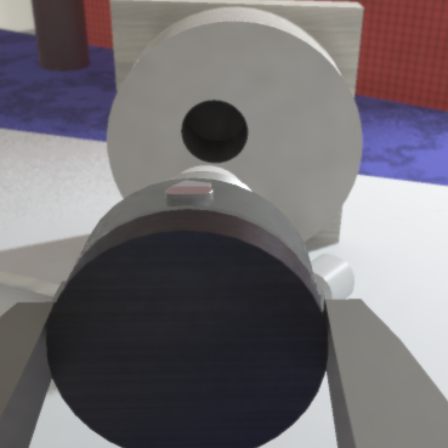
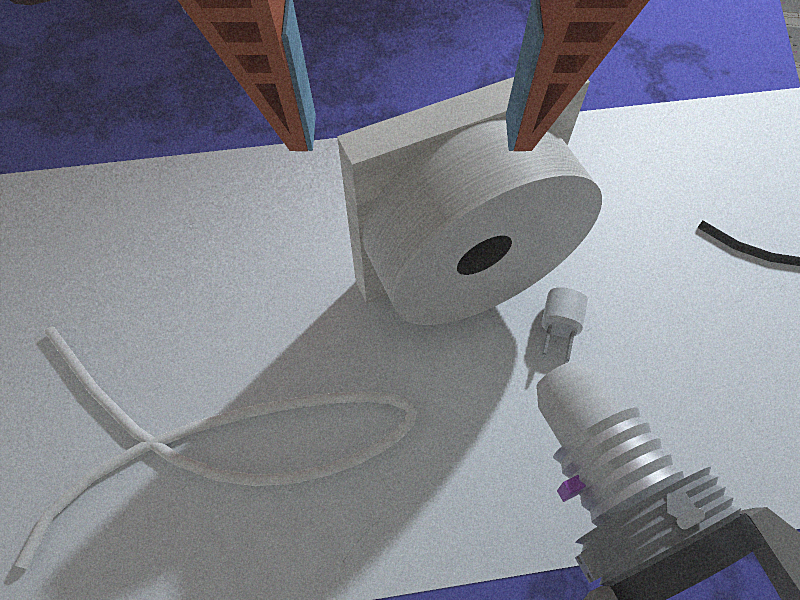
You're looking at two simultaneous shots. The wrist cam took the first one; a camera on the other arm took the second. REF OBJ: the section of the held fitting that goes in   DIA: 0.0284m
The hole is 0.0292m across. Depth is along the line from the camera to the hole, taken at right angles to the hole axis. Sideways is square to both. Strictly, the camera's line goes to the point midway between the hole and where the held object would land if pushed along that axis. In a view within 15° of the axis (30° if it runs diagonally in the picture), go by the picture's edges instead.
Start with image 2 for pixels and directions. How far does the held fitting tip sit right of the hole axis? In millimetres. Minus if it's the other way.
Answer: +0.1

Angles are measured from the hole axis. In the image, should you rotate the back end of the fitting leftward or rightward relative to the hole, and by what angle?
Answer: Leftward, 2°

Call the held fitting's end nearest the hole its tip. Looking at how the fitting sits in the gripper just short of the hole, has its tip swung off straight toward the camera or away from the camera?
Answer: Its tip has swung 3° away from the camera.

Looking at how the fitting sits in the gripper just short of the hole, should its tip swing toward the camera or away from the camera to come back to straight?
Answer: Its tip should swing 3° toward the camera.
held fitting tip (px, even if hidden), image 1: (207, 197)
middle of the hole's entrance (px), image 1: (214, 132)
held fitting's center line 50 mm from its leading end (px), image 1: (199, 268)
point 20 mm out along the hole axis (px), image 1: (212, 149)
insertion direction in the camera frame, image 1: [-0.04, -0.45, 0.89]
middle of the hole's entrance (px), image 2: (484, 255)
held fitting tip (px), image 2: (557, 374)
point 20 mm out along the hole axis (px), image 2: (505, 289)
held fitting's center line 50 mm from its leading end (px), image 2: (627, 483)
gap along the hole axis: 65.3 mm
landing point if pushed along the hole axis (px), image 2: (484, 255)
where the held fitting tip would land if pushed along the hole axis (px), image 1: (214, 131)
